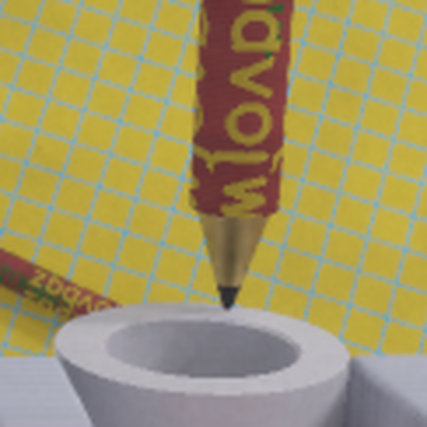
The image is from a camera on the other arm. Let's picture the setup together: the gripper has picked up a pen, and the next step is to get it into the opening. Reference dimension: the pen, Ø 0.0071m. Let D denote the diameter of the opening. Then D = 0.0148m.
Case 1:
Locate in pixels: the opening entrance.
[200, 345]
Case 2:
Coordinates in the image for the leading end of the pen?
[227, 308]
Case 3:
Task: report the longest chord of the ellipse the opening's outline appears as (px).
193
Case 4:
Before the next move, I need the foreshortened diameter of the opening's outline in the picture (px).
60
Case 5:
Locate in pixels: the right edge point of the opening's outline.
[297, 351]
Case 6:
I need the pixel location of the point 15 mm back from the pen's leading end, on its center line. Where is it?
[238, 128]
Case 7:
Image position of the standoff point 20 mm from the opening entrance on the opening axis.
[215, 88]
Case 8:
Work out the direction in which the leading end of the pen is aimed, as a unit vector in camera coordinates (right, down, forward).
[0.00, 0.95, 0.30]
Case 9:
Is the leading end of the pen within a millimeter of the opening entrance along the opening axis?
yes
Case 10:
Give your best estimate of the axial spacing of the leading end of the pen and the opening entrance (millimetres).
0.2
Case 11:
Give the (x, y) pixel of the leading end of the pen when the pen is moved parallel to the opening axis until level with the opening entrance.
[227, 310]
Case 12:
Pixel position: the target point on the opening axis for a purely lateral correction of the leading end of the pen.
[200, 343]
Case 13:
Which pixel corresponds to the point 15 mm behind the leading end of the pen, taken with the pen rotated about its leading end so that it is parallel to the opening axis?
[238, 128]
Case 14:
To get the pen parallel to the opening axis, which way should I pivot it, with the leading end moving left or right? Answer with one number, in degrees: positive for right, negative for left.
0
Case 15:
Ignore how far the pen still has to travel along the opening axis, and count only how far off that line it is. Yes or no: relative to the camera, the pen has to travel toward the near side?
Yes
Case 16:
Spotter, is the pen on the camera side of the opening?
No
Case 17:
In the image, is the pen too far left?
No
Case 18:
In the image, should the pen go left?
Yes
